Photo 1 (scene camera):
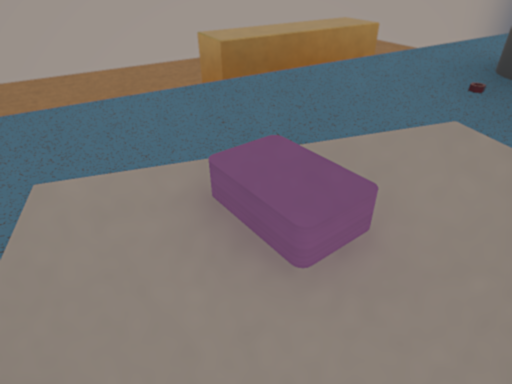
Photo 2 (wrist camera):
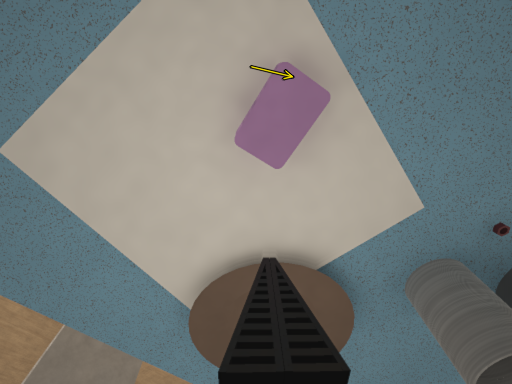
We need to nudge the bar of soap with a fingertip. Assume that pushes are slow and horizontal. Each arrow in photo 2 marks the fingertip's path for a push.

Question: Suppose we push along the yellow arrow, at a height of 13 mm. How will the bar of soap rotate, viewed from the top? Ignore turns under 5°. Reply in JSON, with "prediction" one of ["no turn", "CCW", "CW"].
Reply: {"prediction": "CW"}
